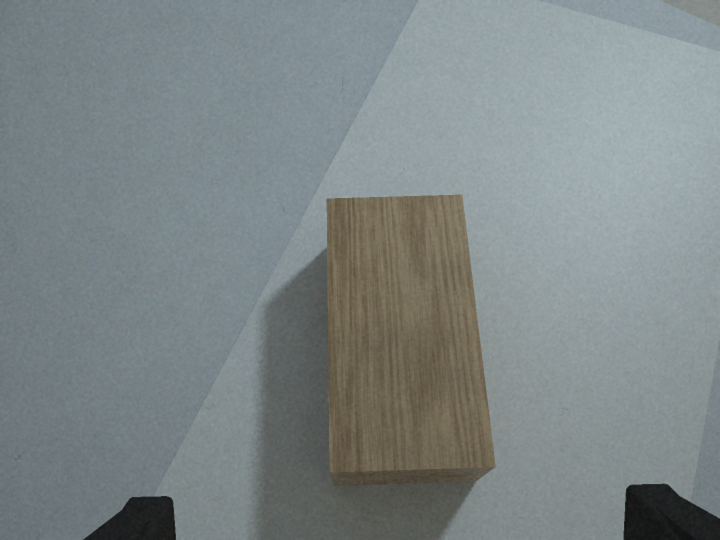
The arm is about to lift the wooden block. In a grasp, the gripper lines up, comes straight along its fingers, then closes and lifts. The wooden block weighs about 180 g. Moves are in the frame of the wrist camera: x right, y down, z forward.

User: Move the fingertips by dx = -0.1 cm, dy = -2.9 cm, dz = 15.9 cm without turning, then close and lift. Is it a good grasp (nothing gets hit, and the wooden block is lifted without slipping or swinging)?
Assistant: Yes.
